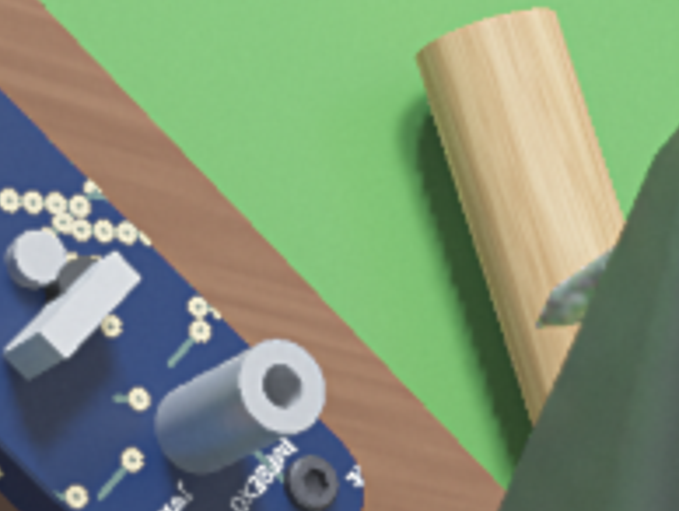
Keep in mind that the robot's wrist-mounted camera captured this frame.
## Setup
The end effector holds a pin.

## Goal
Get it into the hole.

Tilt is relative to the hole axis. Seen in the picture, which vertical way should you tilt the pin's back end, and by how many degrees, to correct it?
Down, 5.4°
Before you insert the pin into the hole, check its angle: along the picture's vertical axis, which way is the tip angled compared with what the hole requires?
Down
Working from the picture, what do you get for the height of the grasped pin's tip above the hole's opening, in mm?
22.0
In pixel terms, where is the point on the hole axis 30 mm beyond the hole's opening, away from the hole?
[504, 274]
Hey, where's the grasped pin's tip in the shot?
[538, 325]
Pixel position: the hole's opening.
[282, 386]
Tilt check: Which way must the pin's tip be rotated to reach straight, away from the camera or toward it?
The tip must be rotated 6.2° toward the camera.
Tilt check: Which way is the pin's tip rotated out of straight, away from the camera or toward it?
The tip is rotated 6.2° away from the camera.
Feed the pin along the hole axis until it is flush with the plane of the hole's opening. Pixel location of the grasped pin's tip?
[377, 401]
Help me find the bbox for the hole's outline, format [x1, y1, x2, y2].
[262, 363, 303, 408]
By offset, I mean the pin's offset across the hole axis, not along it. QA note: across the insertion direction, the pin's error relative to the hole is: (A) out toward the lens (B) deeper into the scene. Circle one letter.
B
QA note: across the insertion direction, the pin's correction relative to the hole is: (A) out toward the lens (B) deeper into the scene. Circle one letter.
A
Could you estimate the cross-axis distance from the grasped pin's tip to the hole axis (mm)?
8.2
